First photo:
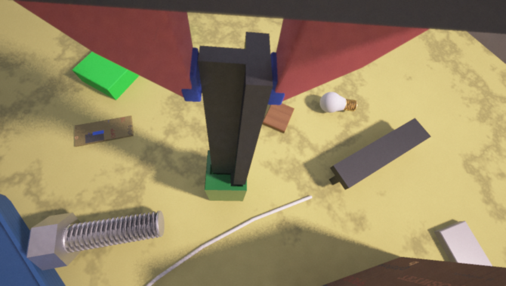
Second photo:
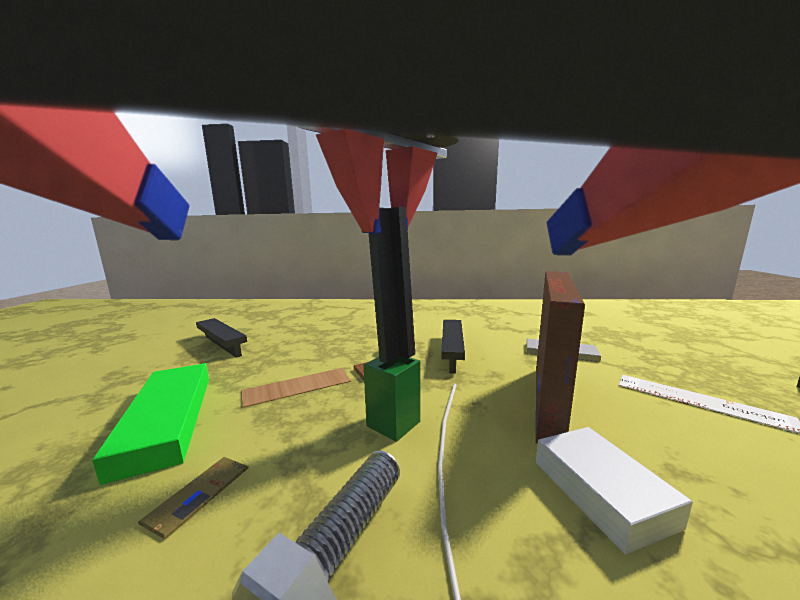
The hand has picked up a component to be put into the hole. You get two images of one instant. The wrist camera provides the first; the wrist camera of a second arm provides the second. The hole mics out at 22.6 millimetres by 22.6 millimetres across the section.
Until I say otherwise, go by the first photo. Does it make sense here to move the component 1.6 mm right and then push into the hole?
No. That move goes the wrong way. Swing the component's tail end 4 degrees toward the camera, pivoting on its tip. Move the component 1.6 mm left. Then push it straight in.
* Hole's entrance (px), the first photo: (226, 169)
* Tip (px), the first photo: (229, 168)
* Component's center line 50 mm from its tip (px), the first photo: (231, 133)
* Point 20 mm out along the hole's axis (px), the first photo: (226, 161)
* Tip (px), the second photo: (393, 356)
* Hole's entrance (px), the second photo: (392, 362)
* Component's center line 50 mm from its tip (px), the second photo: (387, 286)
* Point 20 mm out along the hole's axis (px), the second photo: (391, 335)
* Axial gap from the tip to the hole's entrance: 3.2 mm
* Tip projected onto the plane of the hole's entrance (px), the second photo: (393, 361)
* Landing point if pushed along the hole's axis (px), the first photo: (229, 169)
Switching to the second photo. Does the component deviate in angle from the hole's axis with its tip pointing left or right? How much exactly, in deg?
Right, 3 degrees
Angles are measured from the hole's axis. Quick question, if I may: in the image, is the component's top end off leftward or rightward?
It is off 3° leftward.
